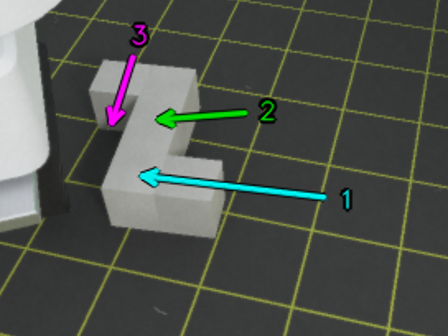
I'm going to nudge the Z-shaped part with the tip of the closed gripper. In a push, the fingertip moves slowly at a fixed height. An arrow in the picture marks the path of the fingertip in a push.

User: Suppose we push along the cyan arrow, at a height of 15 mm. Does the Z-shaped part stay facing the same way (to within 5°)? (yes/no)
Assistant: no
